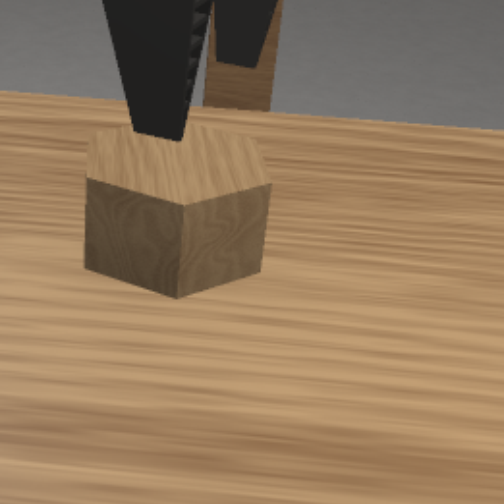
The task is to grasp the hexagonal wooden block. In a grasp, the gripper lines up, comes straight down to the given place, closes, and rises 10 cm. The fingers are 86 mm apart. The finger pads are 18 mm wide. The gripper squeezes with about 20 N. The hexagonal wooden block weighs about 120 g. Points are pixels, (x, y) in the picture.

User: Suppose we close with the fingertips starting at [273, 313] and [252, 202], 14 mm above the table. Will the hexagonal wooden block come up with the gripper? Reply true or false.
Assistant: false
